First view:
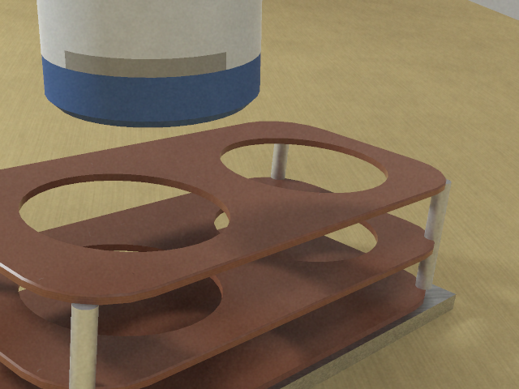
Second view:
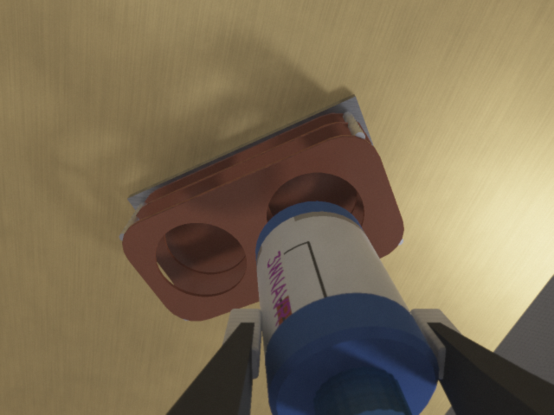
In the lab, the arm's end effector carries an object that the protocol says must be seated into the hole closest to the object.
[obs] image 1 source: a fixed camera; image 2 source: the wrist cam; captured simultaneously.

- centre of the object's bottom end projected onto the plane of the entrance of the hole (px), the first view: (147, 208)

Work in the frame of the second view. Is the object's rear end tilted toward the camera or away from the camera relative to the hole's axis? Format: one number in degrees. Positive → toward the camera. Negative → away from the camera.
0
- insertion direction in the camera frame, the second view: [0.00, -0.48, 0.88]
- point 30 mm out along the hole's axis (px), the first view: (133, 83)

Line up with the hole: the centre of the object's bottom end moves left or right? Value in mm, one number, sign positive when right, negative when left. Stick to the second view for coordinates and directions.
4.6

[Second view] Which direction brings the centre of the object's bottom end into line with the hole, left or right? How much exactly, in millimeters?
right, 4.6 mm
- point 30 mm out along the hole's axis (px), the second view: (321, 252)

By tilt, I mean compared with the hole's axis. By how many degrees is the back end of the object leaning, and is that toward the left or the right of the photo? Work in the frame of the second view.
6°, toward the right.

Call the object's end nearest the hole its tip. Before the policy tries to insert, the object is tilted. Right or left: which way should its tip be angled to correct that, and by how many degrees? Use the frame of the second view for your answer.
Right, 6 degrees
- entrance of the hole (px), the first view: (126, 208)
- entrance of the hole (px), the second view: (315, 217)
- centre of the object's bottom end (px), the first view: (154, 95)
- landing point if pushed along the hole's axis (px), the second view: (305, 216)
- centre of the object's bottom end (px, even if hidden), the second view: (309, 247)
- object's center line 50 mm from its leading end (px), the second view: (336, 332)

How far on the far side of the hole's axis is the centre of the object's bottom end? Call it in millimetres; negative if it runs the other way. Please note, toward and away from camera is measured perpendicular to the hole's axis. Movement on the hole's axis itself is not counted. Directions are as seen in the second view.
-1.4
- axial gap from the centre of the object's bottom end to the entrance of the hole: 27.3 mm
